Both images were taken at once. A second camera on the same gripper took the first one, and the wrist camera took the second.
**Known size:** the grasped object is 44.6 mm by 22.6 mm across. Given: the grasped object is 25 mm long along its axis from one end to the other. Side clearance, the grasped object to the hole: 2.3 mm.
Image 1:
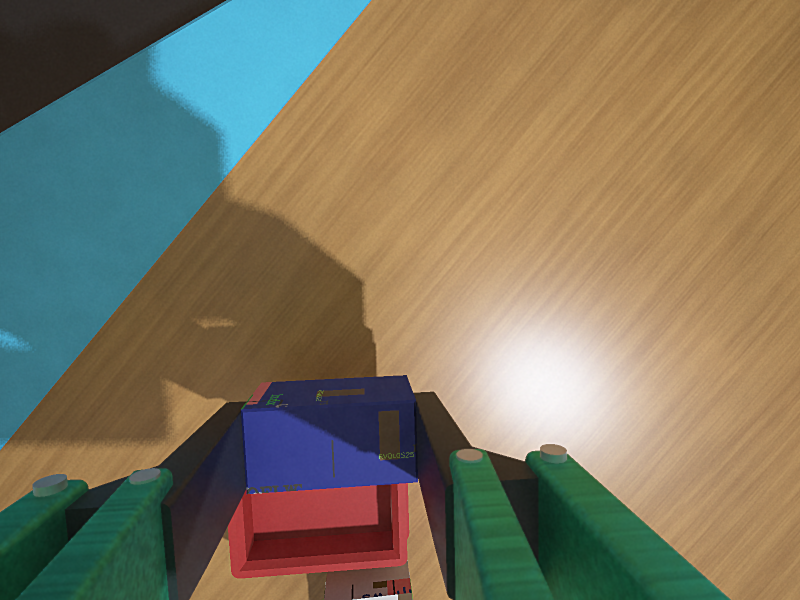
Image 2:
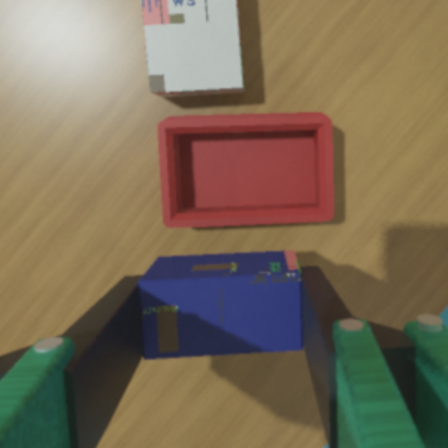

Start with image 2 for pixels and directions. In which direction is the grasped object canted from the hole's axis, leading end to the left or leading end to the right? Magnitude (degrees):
0.4° right
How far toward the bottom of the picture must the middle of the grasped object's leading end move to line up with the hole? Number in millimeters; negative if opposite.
-37.9
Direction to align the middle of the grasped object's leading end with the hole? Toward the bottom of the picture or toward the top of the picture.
up
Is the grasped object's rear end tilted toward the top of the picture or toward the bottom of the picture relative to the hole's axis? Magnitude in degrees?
0.0°
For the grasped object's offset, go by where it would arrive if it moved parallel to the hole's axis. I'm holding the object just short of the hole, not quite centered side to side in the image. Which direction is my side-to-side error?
Leftward.
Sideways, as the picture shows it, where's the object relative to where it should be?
Too far left
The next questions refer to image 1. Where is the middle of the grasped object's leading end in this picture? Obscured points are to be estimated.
(336, 413)
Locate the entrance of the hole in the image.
(318, 521)
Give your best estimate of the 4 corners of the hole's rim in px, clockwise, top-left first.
(239, 486), (391, 476), (393, 553), (244, 565)
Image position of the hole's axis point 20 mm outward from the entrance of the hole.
(311, 562)
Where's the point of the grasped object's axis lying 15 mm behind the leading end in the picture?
(333, 432)
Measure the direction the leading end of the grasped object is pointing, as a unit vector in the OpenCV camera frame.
[-0.08, -0.10, 0.99]
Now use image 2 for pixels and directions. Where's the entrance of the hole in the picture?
(247, 171)
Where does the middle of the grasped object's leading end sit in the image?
(228, 285)
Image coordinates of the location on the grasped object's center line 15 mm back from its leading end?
(225, 303)
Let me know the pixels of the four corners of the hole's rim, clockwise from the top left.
(171, 133), (319, 129), (320, 208), (176, 214)
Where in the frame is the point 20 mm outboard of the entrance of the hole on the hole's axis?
(246, 177)
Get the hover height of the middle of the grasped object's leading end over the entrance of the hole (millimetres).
4.0
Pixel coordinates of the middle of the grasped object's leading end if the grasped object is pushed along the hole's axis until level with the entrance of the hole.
(228, 281)
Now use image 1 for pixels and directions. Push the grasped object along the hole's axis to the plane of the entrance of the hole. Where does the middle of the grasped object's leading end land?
(337, 408)
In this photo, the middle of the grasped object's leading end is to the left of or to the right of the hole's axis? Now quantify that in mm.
0.0 mm
